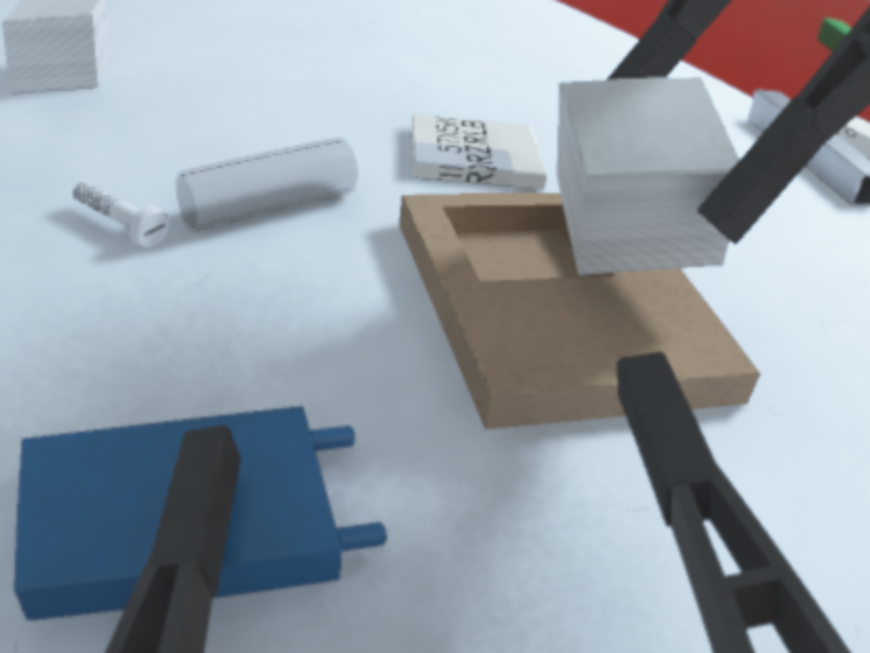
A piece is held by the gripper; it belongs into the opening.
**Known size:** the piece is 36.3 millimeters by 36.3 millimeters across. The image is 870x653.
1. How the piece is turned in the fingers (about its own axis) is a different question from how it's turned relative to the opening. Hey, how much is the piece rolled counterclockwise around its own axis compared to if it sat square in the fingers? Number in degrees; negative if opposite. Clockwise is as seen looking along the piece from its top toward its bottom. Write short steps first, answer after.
Across its bottom, its midline runs from [569, 224] to [701, 216]
Square in the fingers, that would run from [577, 240] to [692, 201]
So it's rolled about 20° clockwise
So: -20
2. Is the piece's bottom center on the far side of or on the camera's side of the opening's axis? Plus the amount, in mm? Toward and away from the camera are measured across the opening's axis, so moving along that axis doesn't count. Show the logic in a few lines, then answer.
Bottom at [636, 219], opening at [526, 239]
Gap along the axis ≈ 16.4 mm
Pushed straight in, it lands at [622, 273]
Its miss has a component of 9.4 px towards the camera
Scale that way ≈ 1.88 px/mm
Offset = 9.4 / 1.88 = 5.0 mm
So: camera's side, 5.0 mm
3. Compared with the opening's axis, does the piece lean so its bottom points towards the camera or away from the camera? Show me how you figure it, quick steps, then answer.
If it were straight, the piece would be seen about 63° from end-on
It's seen about 47° from end-on
Its top leans 63 - 47 = 16° towards the camera, so its bottom points away from the camera
So: away
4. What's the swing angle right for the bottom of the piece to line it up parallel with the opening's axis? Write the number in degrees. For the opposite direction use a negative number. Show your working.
Bottom at [636, 219]
30 mm back along its center line: [648, 127]
If it were straight, that would be at [664, 113]
The difference has a component of 14.6 px left
At about 4.27 px/mm, that's 14.6 / 4.27 = 3.4 mm
Its top leans asin(3.4 / 30) = 7° that way, so its bottom points right
So: -7
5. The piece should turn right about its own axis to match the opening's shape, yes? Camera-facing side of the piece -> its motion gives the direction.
yes
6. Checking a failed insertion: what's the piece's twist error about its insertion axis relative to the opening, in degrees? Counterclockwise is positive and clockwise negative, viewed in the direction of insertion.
-11°
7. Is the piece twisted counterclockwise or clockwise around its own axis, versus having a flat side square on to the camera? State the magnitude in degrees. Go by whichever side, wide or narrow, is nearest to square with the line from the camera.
counterclockwise, 17°
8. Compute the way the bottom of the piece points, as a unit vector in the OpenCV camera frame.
[0.09, 0.54, 0.83]
